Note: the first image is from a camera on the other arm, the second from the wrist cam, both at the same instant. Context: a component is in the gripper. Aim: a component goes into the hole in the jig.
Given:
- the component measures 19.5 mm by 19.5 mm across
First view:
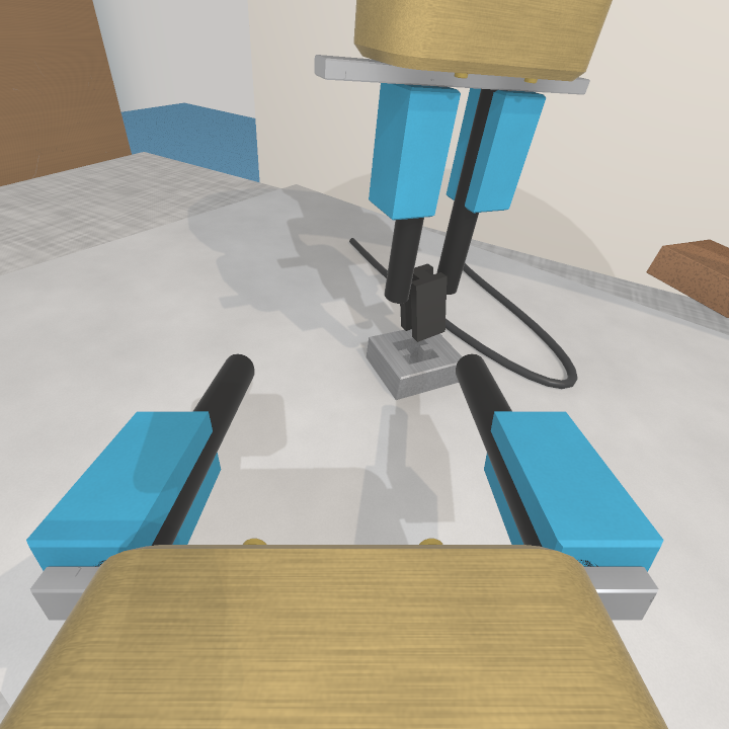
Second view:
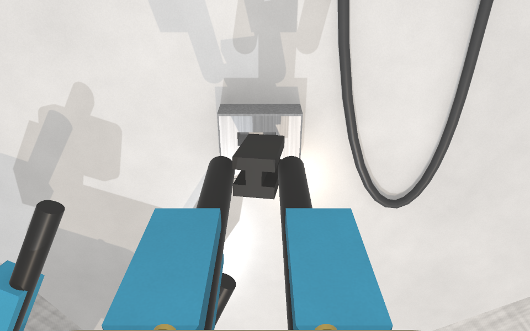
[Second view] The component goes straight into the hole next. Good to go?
Not yet. Tilt the component's back end 10 degrees right and 6 degrees farther from the camera, pivoting on its tip. Move the component 5.4 mm left and 4.6 mm farther from the camera. Then push it straight in.
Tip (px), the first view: (422, 329)
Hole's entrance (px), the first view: (415, 349)
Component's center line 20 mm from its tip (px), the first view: (422, 300)
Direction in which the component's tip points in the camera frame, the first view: [0.10, 0.77, 0.63]
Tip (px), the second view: (266, 151)
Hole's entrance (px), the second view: (256, 149)
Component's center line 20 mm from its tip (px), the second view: (260, 164)
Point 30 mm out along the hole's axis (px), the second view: (255, 175)
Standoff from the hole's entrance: 11.5 mm
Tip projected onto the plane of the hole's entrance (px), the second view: (266, 142)
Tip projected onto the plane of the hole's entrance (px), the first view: (419, 343)
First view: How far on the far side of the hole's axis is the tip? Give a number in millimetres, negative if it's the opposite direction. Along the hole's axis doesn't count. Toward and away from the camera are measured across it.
+6.9
